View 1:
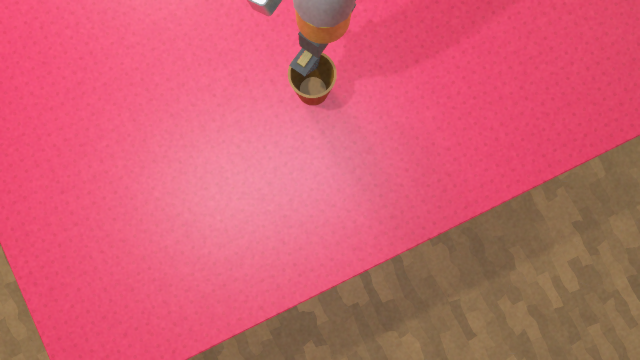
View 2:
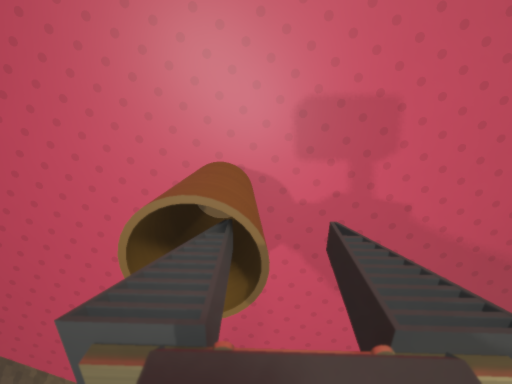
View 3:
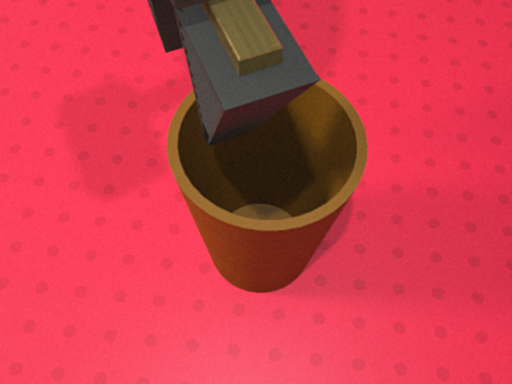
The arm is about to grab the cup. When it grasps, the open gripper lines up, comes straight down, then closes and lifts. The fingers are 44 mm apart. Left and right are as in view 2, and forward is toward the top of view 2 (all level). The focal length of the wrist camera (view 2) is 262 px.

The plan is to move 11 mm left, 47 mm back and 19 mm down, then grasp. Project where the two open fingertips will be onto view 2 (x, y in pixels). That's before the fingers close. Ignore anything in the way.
(220, 284) and (294, 286)

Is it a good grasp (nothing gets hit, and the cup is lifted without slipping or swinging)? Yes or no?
No

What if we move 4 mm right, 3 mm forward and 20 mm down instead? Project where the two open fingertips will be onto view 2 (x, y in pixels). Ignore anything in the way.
(244, 209) and (327, 211)

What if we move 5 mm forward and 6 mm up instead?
(230, 230) and (332, 233)
